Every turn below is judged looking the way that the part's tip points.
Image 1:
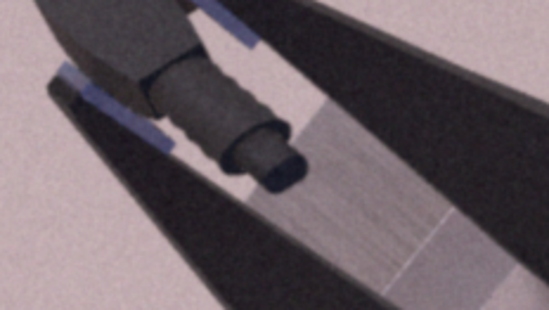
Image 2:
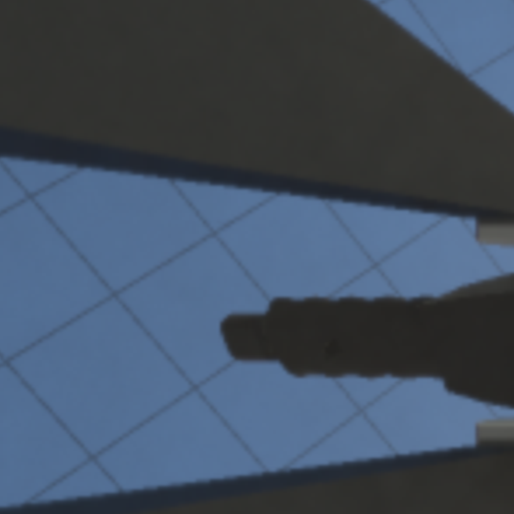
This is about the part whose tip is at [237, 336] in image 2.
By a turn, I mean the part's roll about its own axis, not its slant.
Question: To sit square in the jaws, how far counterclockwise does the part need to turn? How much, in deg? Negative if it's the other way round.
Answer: -21

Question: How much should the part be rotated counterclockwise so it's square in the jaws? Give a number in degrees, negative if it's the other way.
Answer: -21
